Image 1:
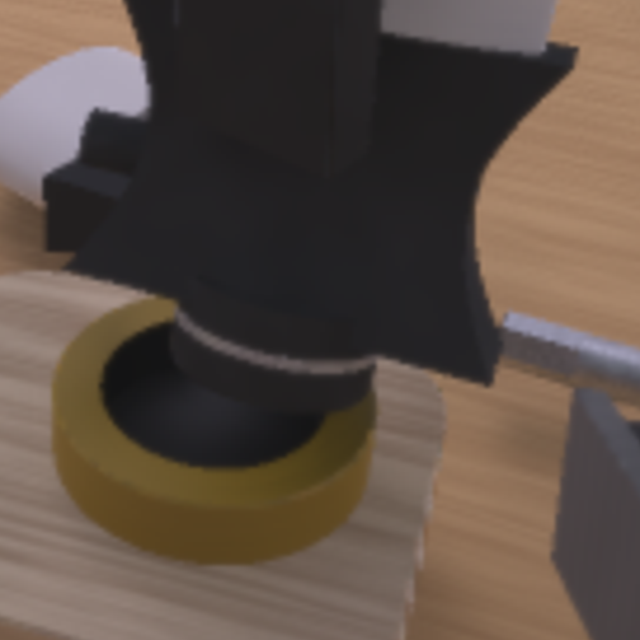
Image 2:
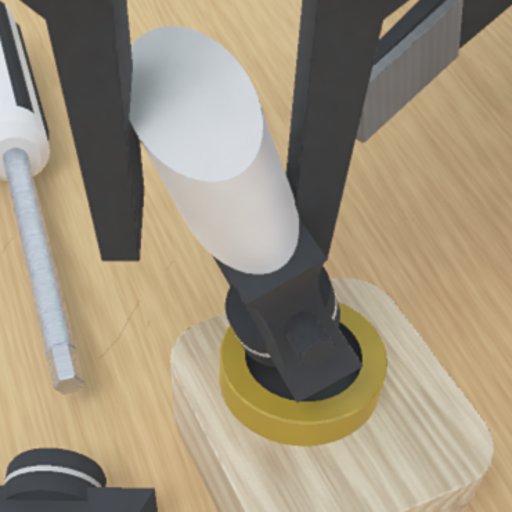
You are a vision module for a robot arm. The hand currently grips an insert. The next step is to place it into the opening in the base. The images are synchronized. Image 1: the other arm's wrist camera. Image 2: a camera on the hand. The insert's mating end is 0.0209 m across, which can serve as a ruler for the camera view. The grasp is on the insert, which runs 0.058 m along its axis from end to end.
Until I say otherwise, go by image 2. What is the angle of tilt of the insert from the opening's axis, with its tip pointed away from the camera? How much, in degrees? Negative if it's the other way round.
+9
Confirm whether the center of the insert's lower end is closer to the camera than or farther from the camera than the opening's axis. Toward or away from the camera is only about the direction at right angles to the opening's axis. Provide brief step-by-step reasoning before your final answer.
Image 2: tip at (290, 325), opening at (303, 354)
Image 1: tip at (267, 370), opening at (213, 388)
Let g be the gap along the axis, d the offset away from image 2's camera, and s the offset to the right in image 2
s ≈ -3.4 mm
In image 2 it looks 5.4 mm out along the axis: 0.64 g + 0.77 d + 0.01 s = 5.4
In image 1 it looks 2.3 mm out along the axis: 0.75 g - 0.47 d - 0.47 s = 2.3
Solving: g = 3.5 mm, d = 4.1 mm
Answer: Farther
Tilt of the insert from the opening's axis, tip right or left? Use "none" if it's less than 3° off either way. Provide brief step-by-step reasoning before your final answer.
Tip at (290, 325)
50 mm back along its center line: (206, 139)
If it were straight, that would be at (316, 102)
The difference has a component of 103.7 px left
At about 6.69 px/mm, that's 103.7 / 6.69 = 15.5 mm
Its back end leans asin(15.5 / 50) = 18° that way, so its tip points right
Answer: Right
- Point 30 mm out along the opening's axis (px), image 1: (230, 149)
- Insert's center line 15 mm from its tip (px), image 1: (296, 234)
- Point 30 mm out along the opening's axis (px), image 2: (319, 242)
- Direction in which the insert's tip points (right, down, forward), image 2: [0.33, 0.43, 0.84]
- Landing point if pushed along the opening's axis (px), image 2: (288, 336)
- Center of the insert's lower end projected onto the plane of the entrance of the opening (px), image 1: (265, 396)
